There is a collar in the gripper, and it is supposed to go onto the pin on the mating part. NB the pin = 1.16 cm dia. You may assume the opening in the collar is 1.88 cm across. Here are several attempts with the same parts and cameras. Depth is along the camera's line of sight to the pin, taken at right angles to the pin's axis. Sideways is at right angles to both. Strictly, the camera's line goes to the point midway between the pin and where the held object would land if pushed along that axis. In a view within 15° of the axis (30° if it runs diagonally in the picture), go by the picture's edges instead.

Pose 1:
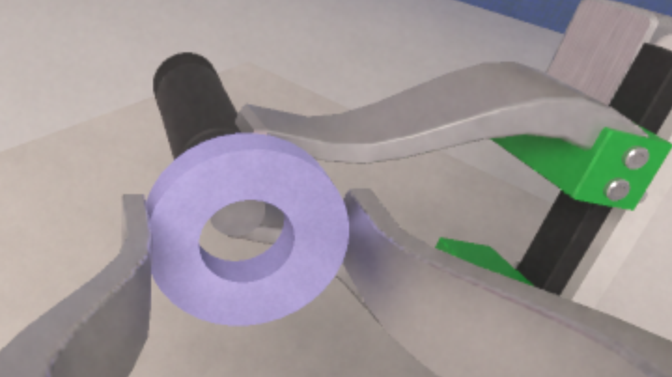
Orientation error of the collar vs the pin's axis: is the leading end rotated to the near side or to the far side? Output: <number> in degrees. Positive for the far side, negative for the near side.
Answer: -0.1
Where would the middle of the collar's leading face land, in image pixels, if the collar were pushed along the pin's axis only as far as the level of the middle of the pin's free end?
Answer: [237, 219]

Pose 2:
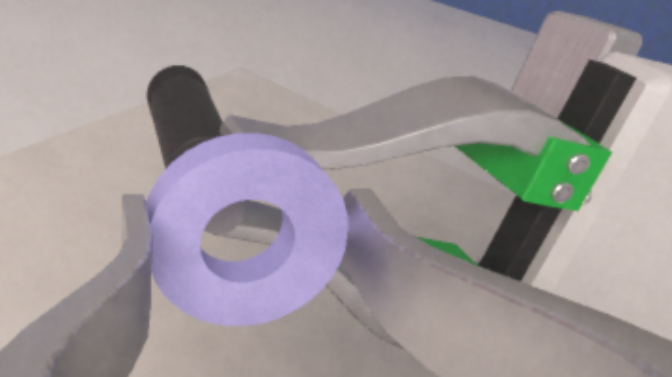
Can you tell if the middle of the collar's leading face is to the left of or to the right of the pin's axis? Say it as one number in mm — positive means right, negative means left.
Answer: 3
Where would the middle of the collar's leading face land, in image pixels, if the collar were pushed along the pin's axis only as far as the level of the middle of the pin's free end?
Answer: [221, 182]

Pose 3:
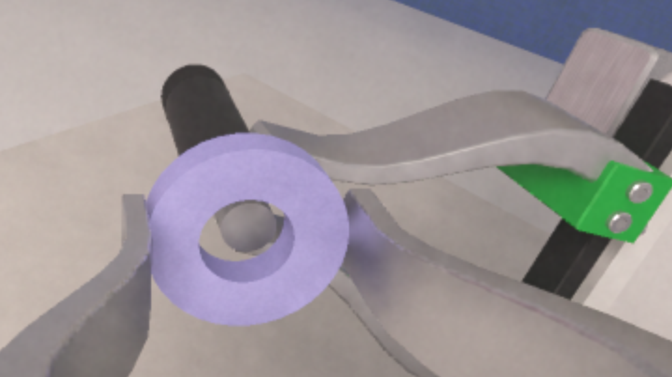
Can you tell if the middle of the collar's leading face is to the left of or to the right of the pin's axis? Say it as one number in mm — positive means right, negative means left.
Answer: -1
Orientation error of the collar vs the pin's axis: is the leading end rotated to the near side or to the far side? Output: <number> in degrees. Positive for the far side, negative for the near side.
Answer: 0.0
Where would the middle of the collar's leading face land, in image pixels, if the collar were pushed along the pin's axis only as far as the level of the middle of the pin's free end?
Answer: [237, 220]

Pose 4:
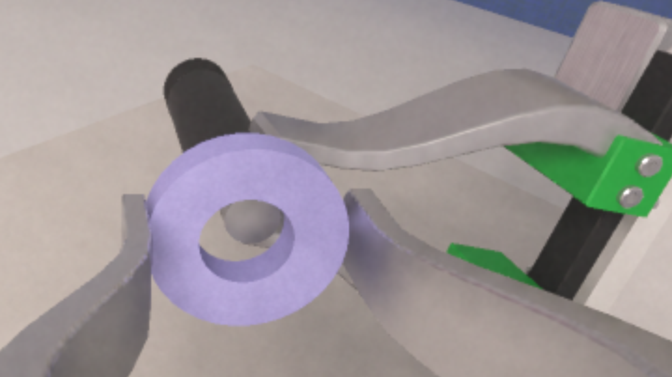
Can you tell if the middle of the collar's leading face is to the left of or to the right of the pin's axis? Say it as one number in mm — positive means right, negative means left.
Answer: -3
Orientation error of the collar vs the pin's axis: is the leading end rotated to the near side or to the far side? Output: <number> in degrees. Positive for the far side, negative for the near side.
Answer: 0.1
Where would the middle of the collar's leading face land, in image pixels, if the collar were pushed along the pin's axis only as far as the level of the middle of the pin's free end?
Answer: [237, 219]

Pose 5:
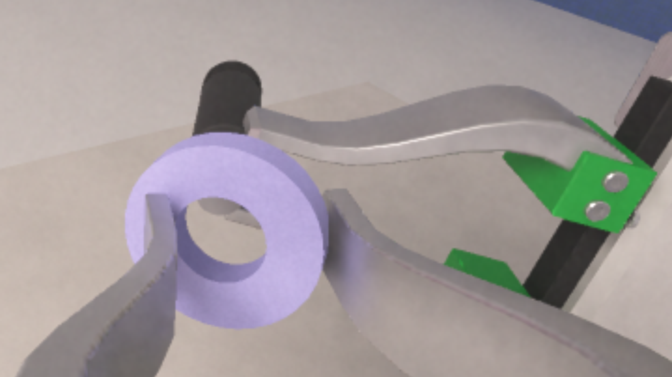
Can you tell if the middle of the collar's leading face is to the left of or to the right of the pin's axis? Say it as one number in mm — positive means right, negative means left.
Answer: 3
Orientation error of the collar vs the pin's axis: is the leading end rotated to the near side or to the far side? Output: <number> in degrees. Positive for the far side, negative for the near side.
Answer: 0.6
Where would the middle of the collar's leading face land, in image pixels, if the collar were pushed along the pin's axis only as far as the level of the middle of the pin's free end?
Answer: [234, 168]

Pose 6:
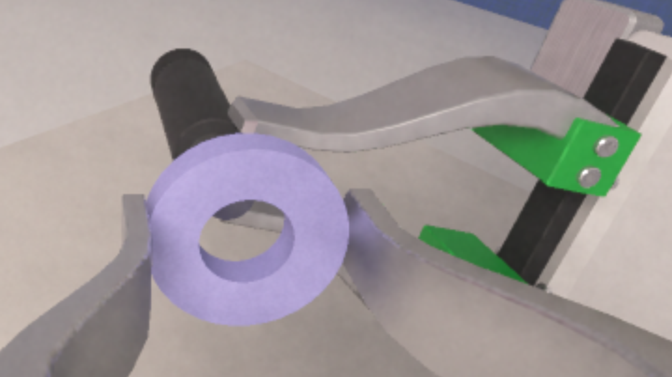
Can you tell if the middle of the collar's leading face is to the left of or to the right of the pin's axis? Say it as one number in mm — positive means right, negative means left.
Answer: 0
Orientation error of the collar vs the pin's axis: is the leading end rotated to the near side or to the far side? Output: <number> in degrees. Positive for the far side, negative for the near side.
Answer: 0.0
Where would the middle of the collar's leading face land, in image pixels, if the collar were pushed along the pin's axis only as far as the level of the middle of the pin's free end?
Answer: [228, 196]

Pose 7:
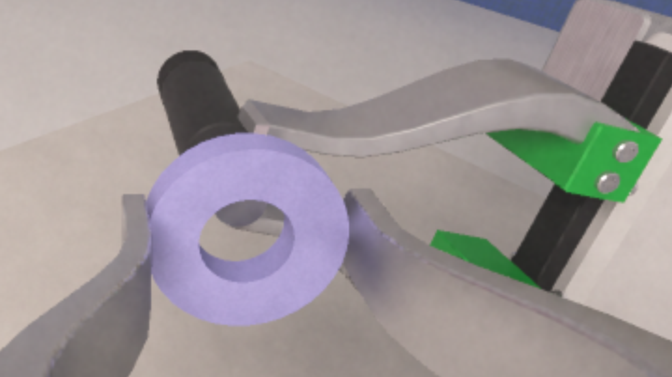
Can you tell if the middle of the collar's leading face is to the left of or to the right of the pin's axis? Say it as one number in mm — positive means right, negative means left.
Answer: -2
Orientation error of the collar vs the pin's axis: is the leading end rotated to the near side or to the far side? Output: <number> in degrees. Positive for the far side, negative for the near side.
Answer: 0.0
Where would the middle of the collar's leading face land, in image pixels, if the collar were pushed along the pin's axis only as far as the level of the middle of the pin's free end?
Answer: [232, 205]
